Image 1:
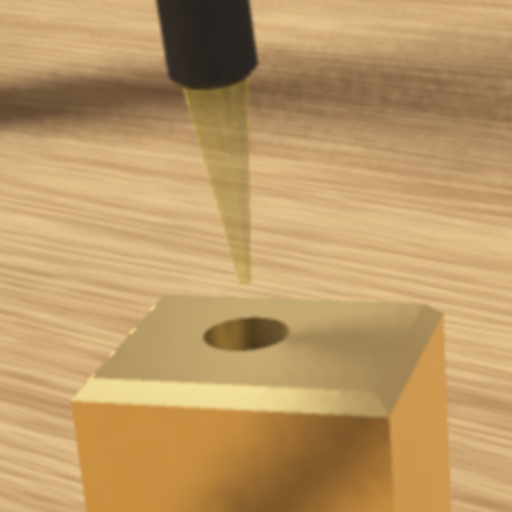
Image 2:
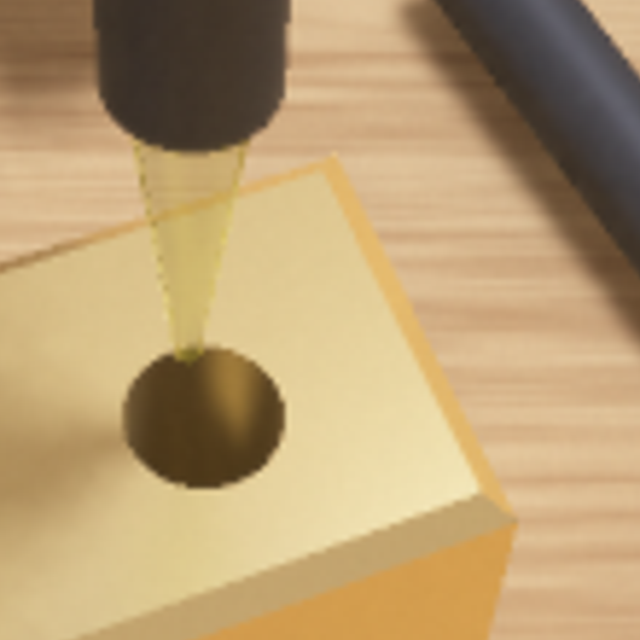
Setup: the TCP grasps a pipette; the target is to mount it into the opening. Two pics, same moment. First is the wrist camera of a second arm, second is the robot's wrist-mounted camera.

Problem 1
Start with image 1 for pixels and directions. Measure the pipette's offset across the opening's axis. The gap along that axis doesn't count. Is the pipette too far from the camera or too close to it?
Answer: Too close to the camera, by 1.2 mm.
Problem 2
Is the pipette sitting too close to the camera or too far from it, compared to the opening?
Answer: Too close
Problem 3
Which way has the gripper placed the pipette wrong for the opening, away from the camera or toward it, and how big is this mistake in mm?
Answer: Toward the camera, 1.2 mm.
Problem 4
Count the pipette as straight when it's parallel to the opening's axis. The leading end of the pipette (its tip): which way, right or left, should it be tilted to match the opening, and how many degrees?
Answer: Left, 3°
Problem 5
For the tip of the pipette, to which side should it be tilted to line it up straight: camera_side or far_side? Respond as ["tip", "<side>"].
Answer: ["tip", "camera_side"]
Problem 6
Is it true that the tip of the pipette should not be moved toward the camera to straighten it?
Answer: No
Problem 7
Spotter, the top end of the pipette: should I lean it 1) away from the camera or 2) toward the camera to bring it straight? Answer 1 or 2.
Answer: 1
